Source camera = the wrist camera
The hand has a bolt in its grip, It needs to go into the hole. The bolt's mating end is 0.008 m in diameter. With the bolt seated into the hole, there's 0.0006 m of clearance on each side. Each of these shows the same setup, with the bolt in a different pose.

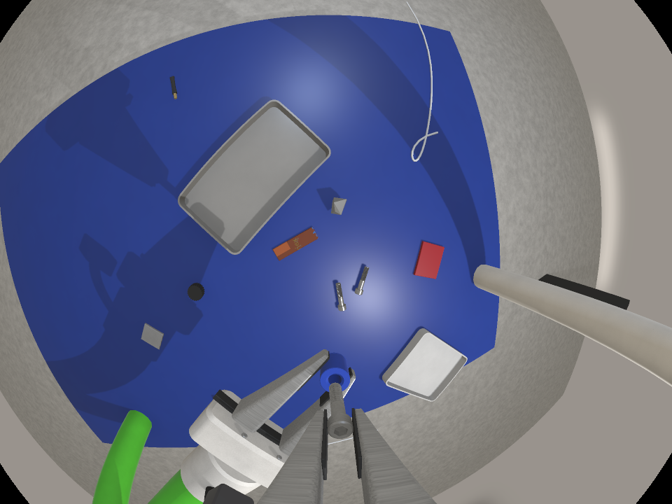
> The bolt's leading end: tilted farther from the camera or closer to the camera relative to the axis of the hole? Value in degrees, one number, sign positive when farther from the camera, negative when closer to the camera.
-1.1
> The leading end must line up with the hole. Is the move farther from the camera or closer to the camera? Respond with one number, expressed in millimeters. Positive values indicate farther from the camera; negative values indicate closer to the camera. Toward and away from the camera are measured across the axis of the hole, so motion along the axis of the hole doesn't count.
+1.5
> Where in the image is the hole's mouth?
(334,380)
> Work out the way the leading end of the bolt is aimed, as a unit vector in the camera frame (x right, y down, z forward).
[-0.05, 0.00, 1.00]

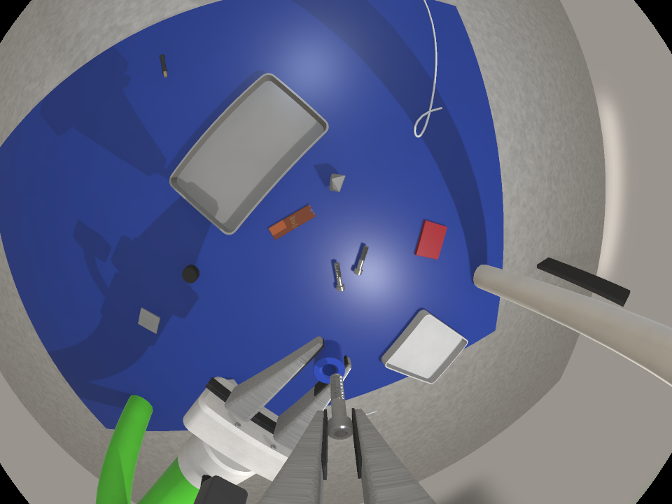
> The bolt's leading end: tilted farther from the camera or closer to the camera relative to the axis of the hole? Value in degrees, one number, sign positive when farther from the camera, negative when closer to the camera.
-8.8
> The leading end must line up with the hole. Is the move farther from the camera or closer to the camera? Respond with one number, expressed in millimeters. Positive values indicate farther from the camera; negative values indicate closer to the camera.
-0.7
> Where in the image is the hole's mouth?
(329,371)
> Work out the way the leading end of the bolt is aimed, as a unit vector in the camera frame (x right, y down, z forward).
[-0.04, -0.23, 0.97]

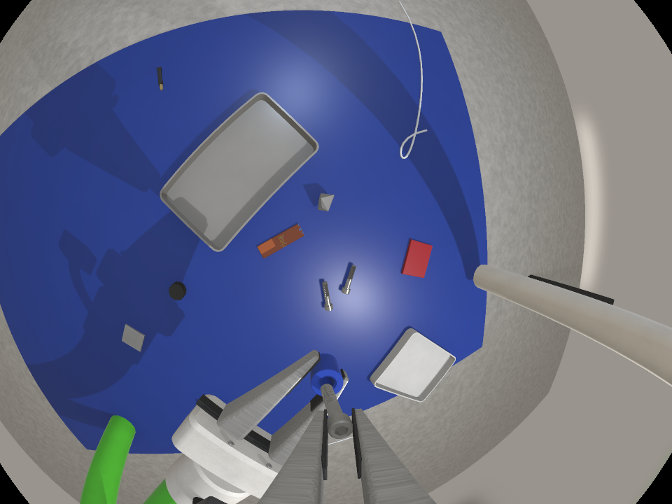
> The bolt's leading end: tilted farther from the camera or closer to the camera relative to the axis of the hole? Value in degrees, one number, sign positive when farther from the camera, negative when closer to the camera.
-0.9
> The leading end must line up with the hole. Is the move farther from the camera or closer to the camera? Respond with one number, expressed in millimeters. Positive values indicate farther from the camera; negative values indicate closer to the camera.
-3.4
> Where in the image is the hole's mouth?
(327,383)
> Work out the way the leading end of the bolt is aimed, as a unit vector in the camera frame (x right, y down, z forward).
[-0.19, 0.02, 0.98]

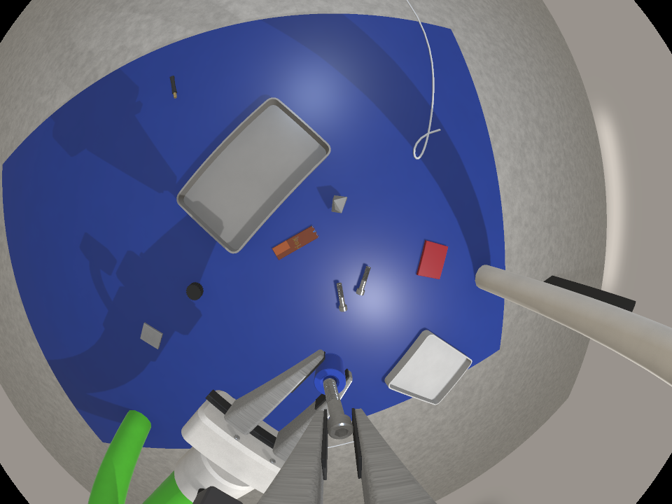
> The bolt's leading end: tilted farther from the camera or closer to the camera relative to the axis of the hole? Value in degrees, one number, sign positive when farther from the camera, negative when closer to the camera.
-7.9
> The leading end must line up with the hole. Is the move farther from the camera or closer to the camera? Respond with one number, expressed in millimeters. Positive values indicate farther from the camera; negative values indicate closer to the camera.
+2.1
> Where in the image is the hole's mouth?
(329,382)
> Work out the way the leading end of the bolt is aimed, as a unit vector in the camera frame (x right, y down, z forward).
[-0.14, -0.11, 0.98]

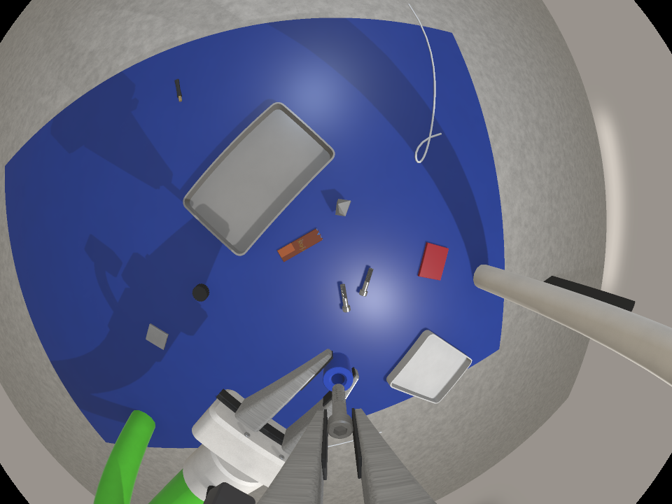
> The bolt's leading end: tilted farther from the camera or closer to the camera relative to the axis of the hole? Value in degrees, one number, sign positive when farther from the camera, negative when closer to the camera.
0.0
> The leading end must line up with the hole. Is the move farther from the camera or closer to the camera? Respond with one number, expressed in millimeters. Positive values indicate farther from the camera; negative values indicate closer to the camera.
0.0
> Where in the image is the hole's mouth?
(338,380)
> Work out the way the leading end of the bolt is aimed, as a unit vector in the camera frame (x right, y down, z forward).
[0.00, 0.03, 1.00]

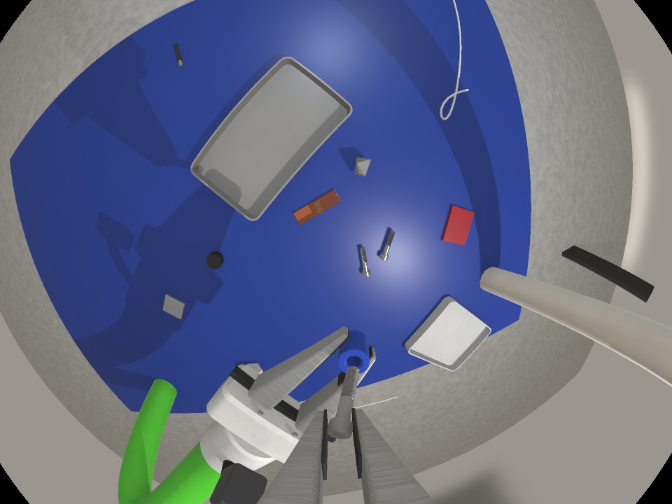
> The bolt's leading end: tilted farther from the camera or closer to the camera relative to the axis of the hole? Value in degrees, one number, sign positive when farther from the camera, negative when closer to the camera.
-17.3
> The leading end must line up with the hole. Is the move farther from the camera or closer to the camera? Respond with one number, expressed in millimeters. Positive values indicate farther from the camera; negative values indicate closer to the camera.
+2.2
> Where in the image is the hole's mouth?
(353,362)
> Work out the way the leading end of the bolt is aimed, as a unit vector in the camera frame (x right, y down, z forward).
[0.22, -0.44, 0.87]

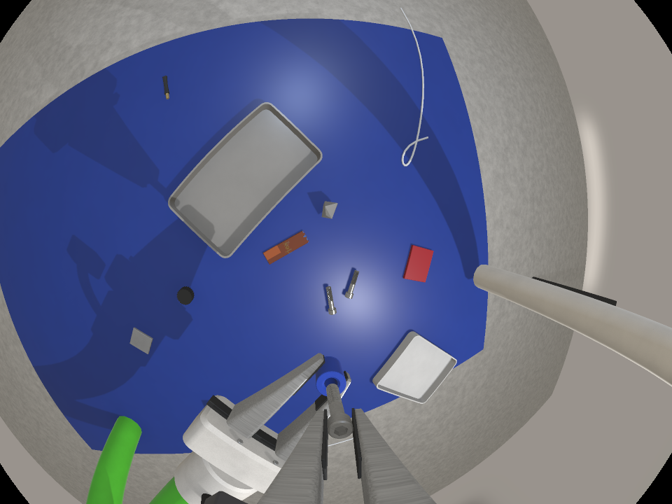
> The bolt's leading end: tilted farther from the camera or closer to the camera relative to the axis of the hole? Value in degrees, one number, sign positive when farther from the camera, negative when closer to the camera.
-0.8
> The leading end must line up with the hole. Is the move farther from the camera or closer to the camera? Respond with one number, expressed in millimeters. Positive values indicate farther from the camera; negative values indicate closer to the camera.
+2.8
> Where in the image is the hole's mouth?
(331,384)
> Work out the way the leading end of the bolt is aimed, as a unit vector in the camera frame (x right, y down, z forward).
[-0.09, 0.03, 1.00]

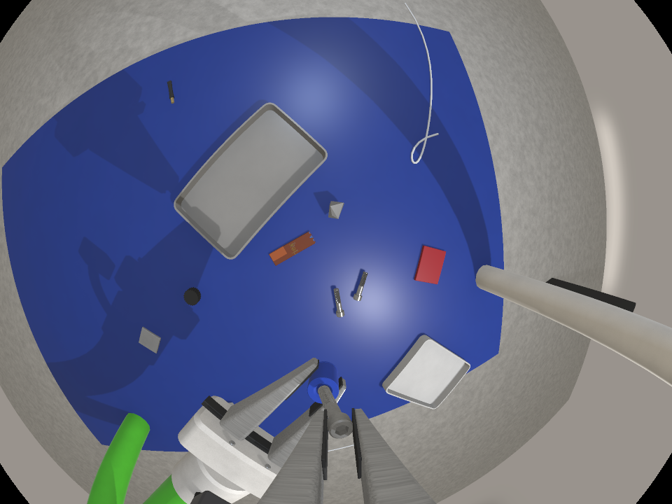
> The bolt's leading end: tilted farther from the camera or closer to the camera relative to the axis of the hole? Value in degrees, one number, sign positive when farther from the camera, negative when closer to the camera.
+1.7
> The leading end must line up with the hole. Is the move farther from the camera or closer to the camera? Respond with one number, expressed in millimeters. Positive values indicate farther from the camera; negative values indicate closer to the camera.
+2.5
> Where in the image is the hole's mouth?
(322,391)
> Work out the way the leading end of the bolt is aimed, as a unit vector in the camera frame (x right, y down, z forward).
[-0.23, 0.05, 0.97]
